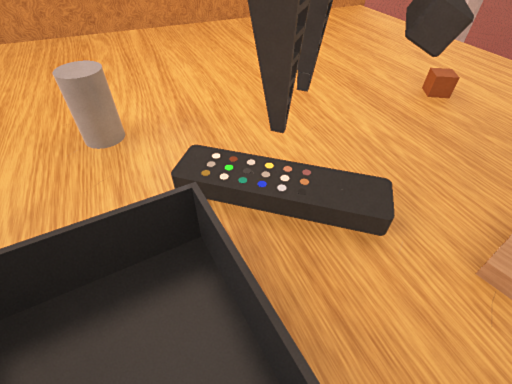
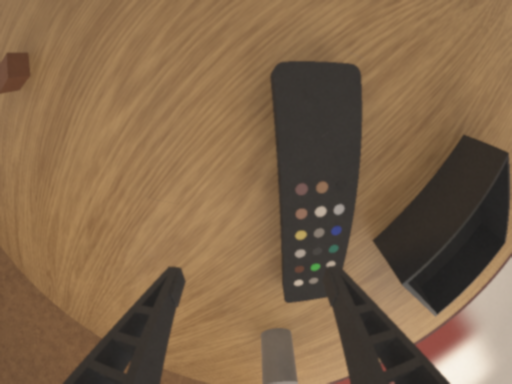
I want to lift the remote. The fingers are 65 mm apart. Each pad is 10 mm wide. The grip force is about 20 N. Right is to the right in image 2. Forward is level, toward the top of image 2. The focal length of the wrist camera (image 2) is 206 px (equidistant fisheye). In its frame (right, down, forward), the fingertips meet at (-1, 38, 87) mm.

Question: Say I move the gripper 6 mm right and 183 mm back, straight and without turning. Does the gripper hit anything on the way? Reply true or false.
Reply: true
